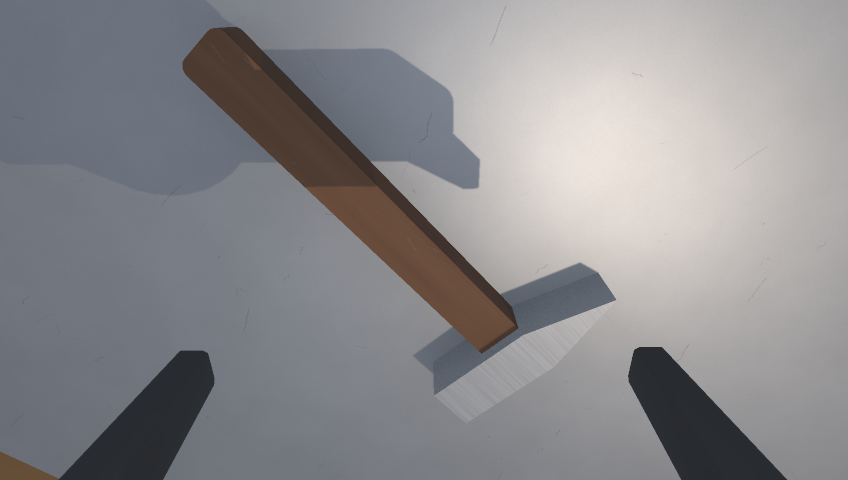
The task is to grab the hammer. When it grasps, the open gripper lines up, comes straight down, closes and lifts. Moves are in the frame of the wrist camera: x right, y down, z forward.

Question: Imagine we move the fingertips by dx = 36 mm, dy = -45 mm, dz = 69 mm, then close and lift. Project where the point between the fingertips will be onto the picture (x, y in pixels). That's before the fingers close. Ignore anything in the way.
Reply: (513, 206)

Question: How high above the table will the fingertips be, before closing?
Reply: 5 mm

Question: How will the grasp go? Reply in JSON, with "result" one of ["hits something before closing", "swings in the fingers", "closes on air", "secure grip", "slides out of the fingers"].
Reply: {"result": "hits something before closing"}

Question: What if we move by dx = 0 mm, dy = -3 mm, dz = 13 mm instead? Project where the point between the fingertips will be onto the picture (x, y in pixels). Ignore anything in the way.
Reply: (421, 341)

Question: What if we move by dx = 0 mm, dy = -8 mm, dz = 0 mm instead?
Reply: (421, 333)

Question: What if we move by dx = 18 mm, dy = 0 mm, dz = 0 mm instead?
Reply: (491, 365)

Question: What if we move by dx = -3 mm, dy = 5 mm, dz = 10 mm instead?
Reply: (410, 372)
